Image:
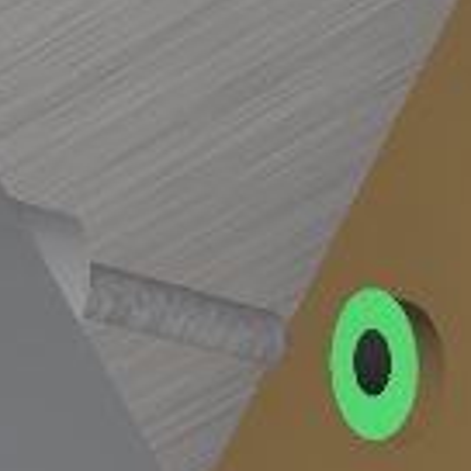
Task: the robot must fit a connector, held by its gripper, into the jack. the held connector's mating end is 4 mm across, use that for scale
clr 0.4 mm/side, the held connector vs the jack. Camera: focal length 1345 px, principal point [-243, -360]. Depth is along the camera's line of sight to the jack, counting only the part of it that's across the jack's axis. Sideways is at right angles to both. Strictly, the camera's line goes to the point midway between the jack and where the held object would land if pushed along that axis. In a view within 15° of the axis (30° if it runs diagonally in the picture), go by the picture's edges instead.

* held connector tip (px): [278, 341]
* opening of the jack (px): [372, 362]
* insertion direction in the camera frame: [0.95, 0.30, 0.09]
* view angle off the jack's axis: 56°
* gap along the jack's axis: 7.9 mm
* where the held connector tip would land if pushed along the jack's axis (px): [371, 366]
